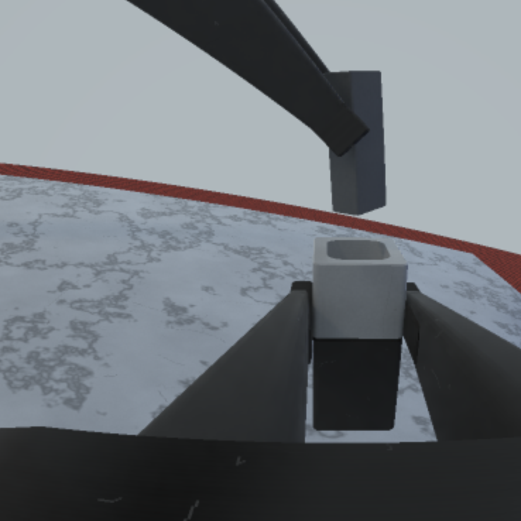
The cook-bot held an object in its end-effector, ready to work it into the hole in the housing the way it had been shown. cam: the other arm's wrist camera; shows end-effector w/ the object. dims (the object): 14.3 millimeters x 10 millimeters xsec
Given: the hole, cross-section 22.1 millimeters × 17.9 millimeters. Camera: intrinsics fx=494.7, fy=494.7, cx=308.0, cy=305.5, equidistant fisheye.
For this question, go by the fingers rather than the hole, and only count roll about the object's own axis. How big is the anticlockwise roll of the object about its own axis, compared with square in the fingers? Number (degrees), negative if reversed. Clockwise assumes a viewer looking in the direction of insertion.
-32

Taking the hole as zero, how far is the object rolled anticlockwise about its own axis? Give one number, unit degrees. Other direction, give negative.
-42

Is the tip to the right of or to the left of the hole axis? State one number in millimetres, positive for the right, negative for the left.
0.4

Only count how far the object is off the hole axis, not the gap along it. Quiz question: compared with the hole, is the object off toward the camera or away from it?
Away from it

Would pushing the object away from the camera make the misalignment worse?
Yes

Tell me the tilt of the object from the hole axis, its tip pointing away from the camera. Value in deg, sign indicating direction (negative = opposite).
4

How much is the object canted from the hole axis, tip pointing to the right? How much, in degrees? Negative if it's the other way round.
4
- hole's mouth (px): x=357, y=249
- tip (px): x=359, y=208
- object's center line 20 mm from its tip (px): x=356, y=141
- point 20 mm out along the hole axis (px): x=358, y=181
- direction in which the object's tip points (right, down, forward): [0.07, 0.90, 0.42]
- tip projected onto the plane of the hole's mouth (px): x=358, y=246
